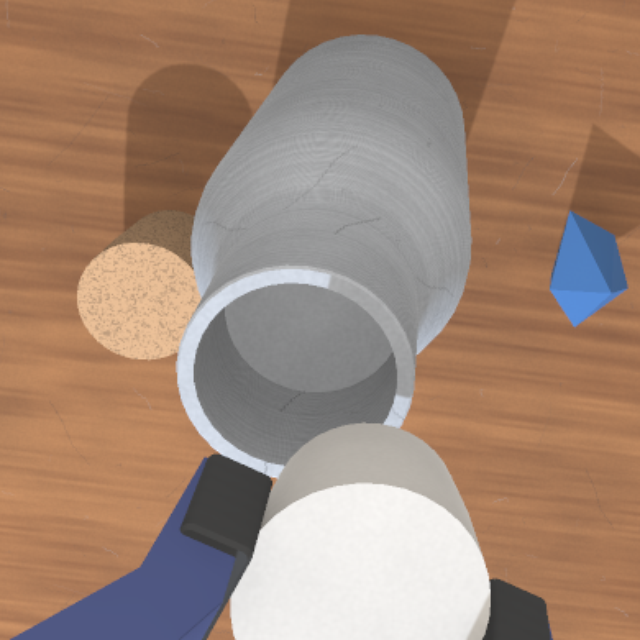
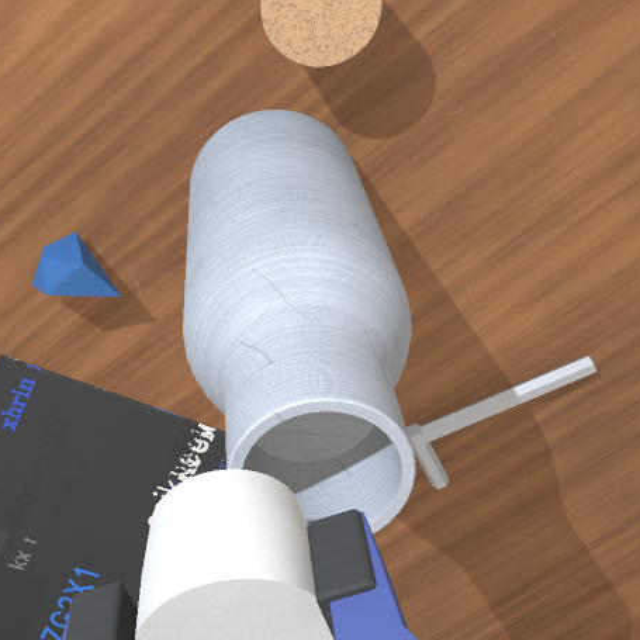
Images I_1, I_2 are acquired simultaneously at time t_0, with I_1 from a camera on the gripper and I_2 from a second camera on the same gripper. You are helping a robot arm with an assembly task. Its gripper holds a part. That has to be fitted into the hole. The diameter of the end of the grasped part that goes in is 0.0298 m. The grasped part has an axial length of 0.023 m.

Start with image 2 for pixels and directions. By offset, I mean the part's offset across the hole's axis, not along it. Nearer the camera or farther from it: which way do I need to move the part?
Farther from it.
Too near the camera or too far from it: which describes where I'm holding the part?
Too near the camera.
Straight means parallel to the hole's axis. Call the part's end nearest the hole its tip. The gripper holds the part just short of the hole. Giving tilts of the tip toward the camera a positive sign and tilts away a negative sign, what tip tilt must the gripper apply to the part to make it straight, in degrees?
-7°
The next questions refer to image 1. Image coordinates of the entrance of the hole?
(295, 377)
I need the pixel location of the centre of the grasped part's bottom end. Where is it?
(364, 510)
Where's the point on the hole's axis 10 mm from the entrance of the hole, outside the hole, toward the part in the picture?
(286, 410)
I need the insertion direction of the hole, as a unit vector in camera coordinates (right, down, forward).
[-0.03, -0.27, 0.96]
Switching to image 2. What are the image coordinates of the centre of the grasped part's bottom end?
(227, 523)
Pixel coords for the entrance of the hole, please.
(321, 478)
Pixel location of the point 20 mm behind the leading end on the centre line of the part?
(235, 625)
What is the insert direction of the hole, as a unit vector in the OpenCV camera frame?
[-0.03, -0.41, 0.91]
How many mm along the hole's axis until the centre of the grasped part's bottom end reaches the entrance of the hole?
12.9 mm
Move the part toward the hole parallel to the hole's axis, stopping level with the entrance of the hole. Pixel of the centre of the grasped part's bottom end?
(225, 474)
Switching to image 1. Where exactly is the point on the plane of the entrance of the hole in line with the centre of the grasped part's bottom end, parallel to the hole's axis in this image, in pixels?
(370, 461)
